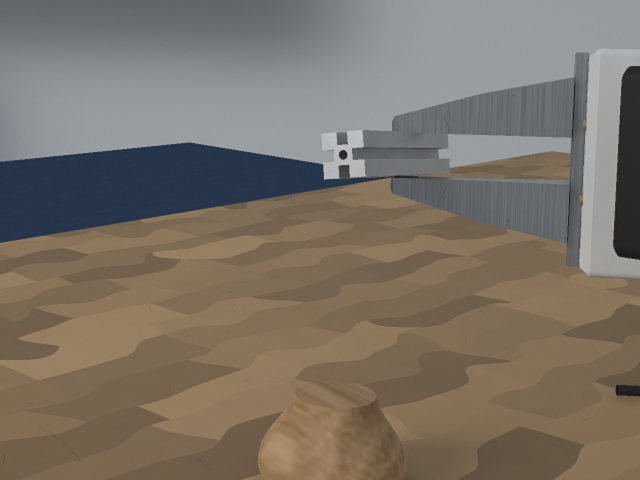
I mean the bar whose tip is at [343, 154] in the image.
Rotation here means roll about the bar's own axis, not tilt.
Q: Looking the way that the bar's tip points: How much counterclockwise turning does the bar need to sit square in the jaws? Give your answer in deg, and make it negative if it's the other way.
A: 6.9
